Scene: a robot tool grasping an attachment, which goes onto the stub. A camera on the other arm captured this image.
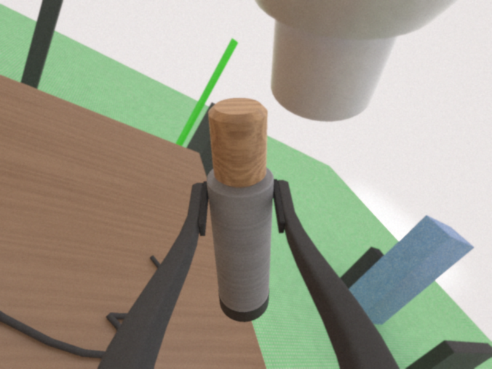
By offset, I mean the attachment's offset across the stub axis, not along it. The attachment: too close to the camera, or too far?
Too close
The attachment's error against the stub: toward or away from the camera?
Toward
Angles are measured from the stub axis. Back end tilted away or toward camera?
toward
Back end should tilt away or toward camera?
away
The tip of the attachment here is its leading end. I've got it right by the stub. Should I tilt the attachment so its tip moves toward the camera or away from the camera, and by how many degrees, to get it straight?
Tip toward the camera, 21°
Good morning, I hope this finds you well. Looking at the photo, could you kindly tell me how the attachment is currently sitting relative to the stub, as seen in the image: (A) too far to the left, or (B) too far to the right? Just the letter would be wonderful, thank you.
B
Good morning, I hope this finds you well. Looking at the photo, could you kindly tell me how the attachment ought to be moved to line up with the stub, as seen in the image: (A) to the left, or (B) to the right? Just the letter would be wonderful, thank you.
A
